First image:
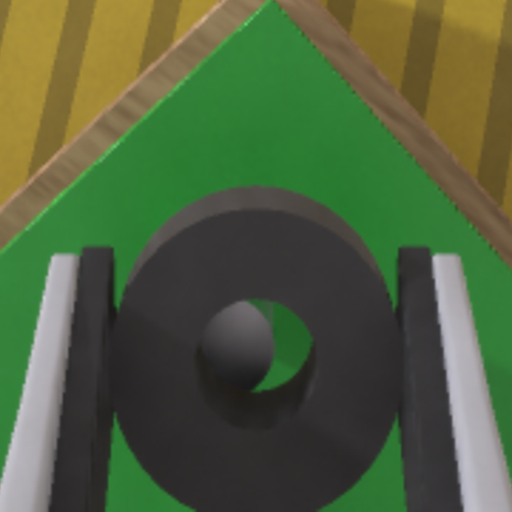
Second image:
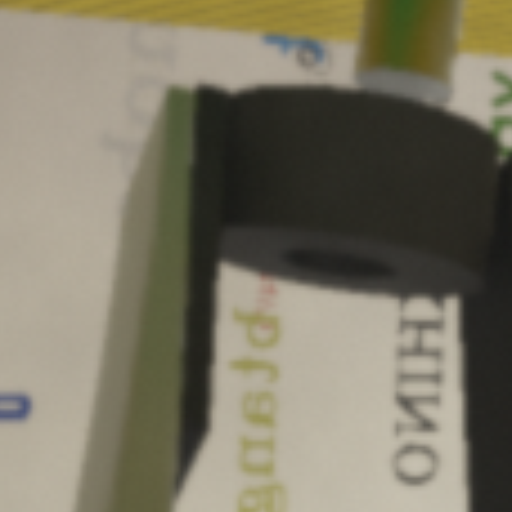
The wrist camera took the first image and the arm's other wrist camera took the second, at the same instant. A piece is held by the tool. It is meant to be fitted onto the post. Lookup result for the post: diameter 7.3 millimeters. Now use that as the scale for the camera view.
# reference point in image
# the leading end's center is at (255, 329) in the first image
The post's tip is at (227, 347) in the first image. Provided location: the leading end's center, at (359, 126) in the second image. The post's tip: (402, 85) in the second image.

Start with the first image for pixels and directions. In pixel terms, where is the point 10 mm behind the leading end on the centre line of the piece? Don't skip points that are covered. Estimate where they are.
(256, 363)
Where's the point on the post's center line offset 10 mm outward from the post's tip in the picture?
(225, 383)
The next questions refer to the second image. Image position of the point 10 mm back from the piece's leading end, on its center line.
(338, 260)
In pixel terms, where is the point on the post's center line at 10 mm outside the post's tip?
(382, 218)
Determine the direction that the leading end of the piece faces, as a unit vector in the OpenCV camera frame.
[0.15, -0.93, 0.33]
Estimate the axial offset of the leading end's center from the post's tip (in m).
0.003 m
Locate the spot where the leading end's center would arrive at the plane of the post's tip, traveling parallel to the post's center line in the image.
(365, 85)
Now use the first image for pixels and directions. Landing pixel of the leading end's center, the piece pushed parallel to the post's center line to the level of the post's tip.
(255, 319)
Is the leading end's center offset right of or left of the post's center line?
Right
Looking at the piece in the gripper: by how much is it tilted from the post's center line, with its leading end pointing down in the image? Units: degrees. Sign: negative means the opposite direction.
0.6
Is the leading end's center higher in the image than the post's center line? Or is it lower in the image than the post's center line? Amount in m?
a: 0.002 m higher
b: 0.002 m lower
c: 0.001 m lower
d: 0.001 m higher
a
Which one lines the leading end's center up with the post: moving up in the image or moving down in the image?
Down
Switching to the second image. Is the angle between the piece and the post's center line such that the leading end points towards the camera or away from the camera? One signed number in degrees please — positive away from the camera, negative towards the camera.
-0.6
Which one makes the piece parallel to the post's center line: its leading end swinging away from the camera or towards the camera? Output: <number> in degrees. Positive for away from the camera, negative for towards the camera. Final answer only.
0.6
